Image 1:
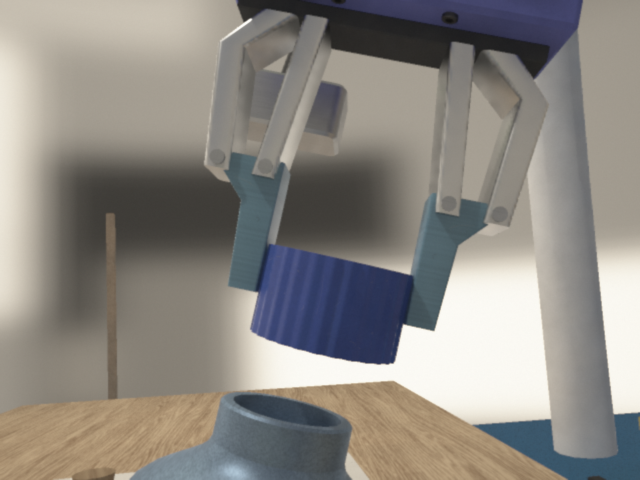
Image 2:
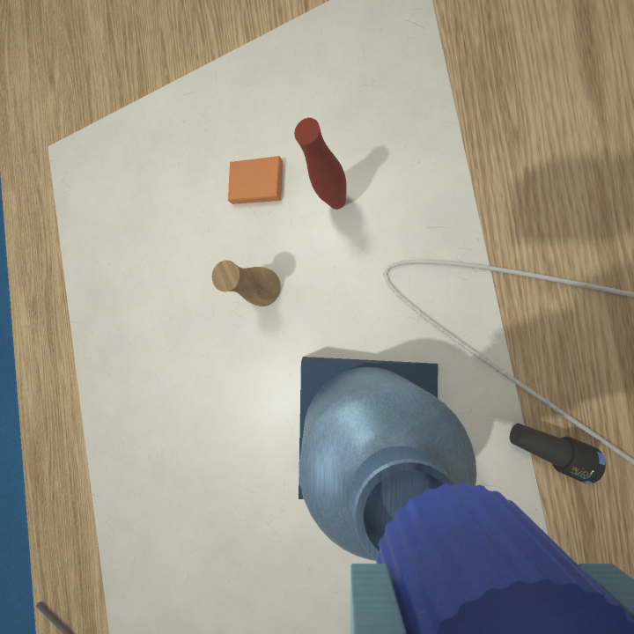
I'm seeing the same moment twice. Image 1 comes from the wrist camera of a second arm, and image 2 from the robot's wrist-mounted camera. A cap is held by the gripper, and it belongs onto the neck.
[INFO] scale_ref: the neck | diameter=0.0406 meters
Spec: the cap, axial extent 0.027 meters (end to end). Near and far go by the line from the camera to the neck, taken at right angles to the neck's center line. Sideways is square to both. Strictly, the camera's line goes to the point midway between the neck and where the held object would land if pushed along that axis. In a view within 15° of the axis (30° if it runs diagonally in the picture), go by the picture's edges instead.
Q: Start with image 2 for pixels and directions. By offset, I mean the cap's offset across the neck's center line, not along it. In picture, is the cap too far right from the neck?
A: Yes
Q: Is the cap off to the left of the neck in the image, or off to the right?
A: It's off to the right.
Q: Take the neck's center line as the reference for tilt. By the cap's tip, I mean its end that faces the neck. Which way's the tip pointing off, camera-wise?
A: Toward the camera.
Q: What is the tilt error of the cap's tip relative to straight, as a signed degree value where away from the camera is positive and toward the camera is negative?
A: -3°
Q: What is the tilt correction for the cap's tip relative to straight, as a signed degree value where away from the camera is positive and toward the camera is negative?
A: +3°
